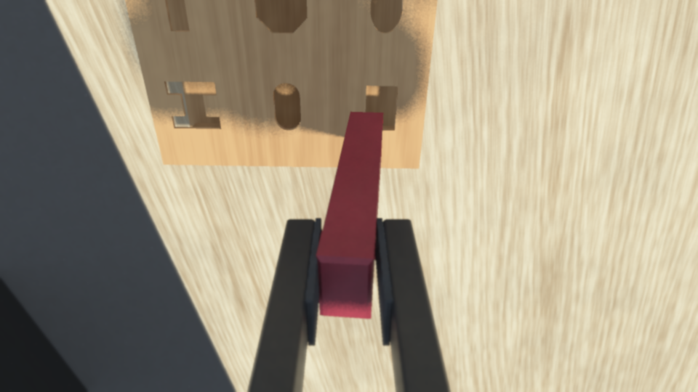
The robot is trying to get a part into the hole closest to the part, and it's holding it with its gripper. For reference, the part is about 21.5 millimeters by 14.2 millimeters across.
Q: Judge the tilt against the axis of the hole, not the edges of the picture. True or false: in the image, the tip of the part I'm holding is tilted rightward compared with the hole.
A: True

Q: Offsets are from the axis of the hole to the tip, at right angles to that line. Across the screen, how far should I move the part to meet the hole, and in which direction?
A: 8 mm to the right

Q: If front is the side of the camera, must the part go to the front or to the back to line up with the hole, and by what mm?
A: To the front, 4 mm.

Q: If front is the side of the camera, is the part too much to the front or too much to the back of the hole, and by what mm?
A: Too much to the back, 4 mm.

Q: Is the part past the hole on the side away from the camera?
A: Yes
